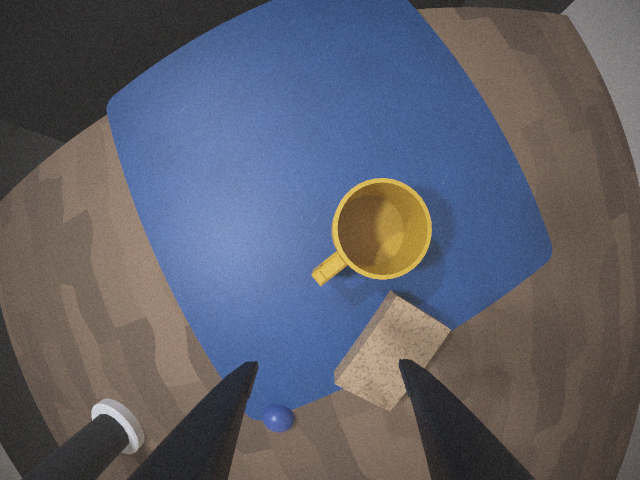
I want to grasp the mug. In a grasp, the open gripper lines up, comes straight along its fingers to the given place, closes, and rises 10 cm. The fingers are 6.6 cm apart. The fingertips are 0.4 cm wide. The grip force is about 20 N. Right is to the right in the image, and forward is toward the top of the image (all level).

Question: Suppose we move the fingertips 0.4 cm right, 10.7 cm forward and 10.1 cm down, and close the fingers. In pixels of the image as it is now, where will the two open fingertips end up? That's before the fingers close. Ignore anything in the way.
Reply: [291, 176] and [374, 175]

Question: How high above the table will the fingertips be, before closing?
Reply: 6.6 cm

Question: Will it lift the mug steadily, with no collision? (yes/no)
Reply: no
